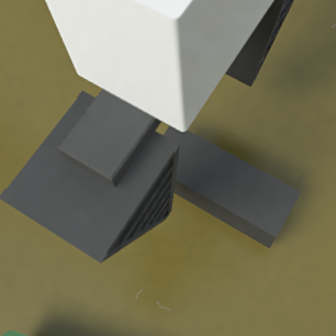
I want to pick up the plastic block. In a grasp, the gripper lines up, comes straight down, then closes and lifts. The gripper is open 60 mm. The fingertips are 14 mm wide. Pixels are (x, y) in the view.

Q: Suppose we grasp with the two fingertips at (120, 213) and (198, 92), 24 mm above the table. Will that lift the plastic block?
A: No
